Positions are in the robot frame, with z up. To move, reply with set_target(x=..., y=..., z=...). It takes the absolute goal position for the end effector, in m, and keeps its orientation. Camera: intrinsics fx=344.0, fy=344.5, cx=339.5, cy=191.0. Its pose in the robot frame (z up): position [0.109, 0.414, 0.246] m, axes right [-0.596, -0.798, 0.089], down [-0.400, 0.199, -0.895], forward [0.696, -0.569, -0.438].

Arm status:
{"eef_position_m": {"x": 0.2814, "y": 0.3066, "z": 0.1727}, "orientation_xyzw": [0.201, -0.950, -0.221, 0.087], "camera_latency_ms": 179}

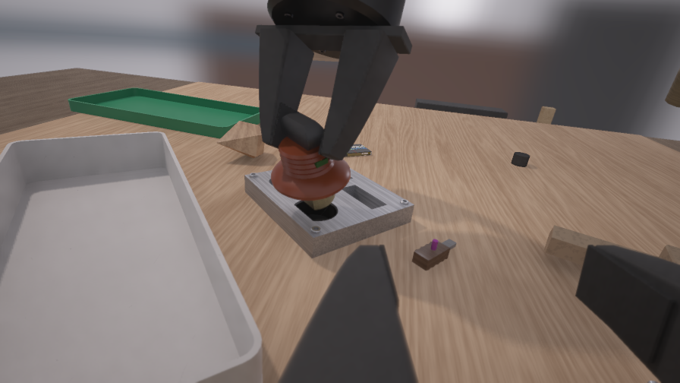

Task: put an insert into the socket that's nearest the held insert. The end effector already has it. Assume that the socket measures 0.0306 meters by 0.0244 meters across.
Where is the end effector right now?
{"x": 0.2814, "y": 0.3066, "z": 0.1727}
